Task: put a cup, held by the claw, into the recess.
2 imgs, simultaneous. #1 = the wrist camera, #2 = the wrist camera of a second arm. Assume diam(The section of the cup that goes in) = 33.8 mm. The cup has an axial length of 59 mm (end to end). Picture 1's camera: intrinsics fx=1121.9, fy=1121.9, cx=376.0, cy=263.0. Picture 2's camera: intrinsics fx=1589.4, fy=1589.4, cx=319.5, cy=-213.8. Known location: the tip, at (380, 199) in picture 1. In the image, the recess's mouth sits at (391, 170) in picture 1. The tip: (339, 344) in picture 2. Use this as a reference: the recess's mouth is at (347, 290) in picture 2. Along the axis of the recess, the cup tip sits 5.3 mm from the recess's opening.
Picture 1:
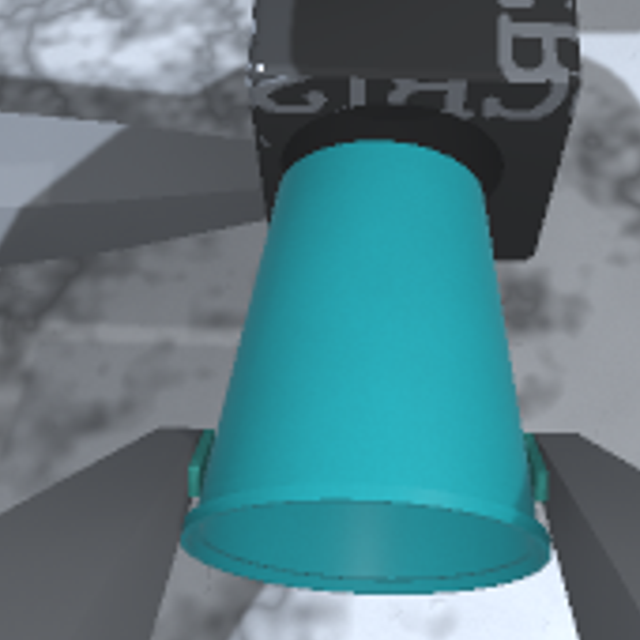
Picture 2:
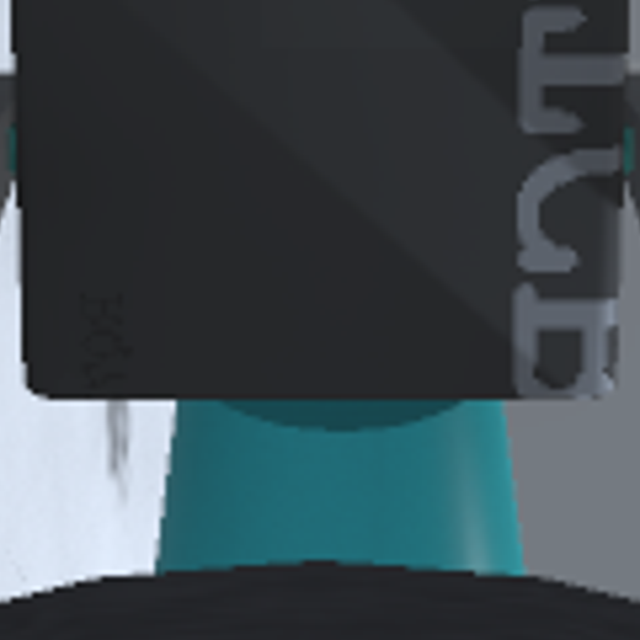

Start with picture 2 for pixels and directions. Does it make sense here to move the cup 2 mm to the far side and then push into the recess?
Yes. It's already straight, so go ahead.
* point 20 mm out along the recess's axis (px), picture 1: (389, 276)
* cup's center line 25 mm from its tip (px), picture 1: (374, 336)
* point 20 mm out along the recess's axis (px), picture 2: (346, 459)
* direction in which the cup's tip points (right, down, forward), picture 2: [0.00, -0.99, -0.16]
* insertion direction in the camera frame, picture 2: [0.00, -0.99, -0.17]
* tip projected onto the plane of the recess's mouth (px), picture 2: (339, 298)
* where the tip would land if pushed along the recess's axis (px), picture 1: (381, 172)
